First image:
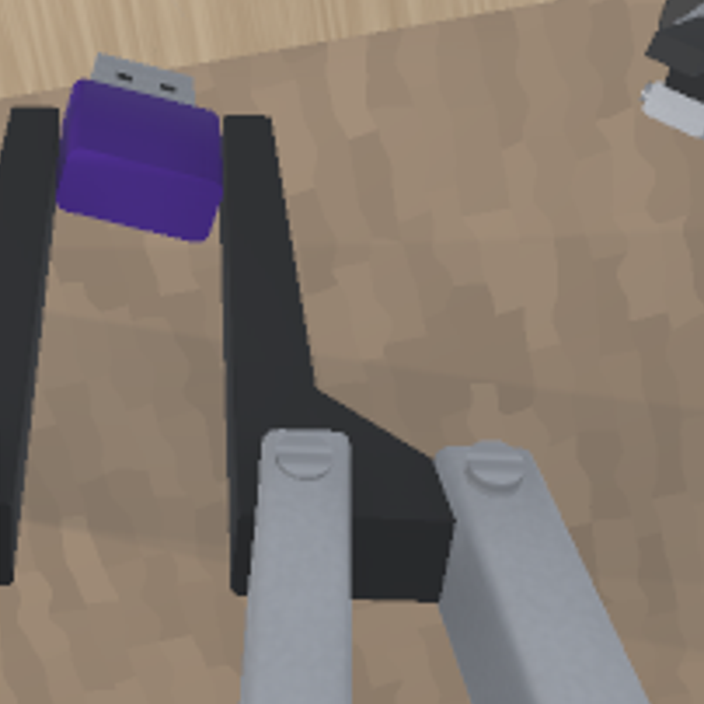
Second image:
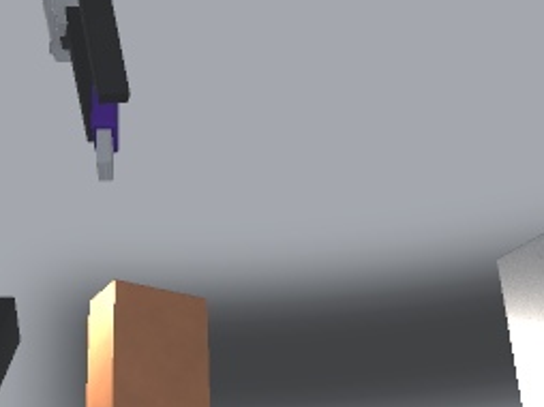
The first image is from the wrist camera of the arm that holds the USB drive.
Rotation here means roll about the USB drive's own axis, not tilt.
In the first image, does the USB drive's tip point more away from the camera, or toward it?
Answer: Away
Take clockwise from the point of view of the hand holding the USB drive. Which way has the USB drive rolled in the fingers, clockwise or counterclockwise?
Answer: Clockwise
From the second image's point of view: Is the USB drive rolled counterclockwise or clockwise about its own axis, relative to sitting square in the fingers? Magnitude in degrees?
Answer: 13° counterclockwise
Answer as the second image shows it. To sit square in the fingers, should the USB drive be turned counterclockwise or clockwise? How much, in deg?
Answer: 13° clockwise
